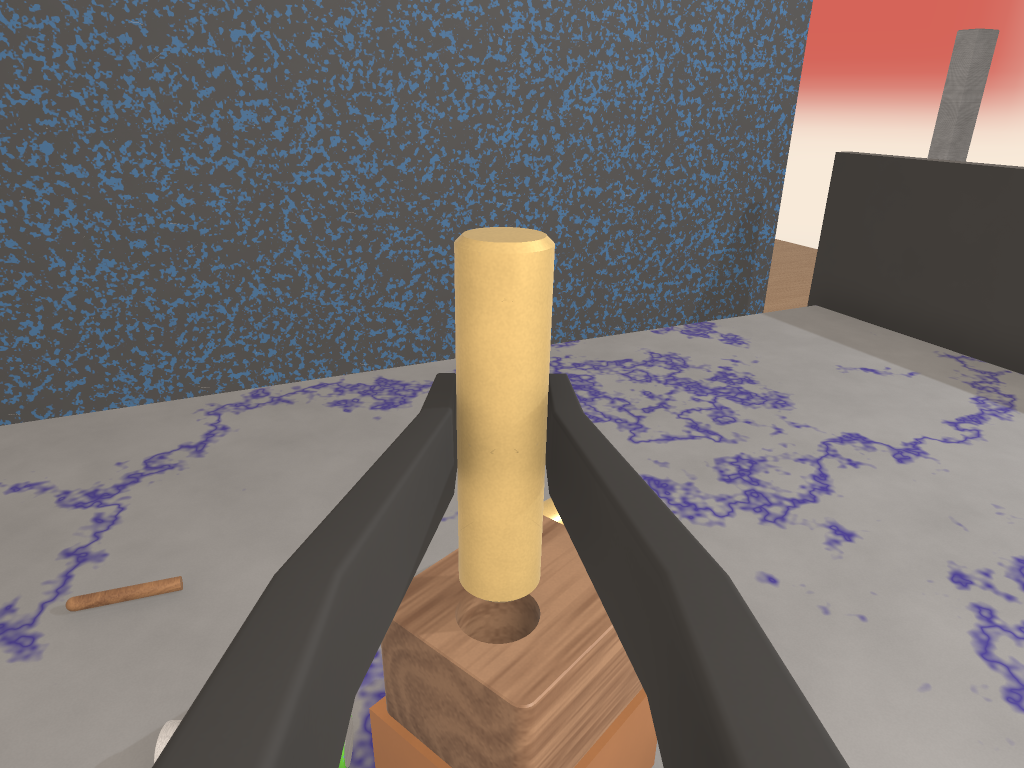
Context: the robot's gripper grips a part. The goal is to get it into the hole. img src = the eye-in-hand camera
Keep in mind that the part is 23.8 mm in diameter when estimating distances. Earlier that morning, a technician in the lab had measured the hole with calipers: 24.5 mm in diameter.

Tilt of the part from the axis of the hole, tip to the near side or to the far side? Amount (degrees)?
0°
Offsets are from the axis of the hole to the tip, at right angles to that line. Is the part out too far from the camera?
Yes
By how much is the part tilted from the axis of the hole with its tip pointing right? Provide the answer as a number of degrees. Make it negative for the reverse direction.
-1
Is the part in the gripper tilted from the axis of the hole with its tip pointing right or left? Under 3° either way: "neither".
neither
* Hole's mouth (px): (497, 612)
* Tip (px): (499, 579)
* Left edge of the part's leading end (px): (465, 579)
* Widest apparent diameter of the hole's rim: 85 px
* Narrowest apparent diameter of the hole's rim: 59 px
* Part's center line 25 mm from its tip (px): (500, 506)
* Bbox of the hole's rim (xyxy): [455, 584, 540, 643]
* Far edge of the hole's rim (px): (497, 584)
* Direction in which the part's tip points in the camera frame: [-0.01, 0.92, 0.39]
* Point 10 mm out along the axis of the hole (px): (497, 584)
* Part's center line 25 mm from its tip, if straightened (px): (499, 507)
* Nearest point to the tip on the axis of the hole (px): (497, 593)
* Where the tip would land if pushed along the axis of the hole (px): (499, 598)
